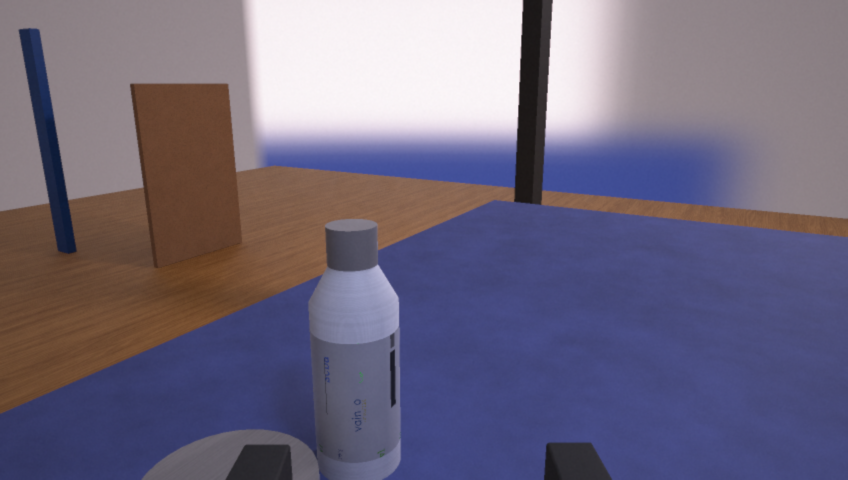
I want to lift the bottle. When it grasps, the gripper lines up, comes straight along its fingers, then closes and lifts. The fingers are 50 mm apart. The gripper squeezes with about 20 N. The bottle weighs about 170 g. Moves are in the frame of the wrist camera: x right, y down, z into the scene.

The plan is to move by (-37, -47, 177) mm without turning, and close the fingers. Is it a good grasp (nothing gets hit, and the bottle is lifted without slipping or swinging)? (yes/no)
no

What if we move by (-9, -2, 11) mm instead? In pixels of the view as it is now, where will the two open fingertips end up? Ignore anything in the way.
(263, 443) and (493, 442)

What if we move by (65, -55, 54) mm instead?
(558, 212) and (727, 211)
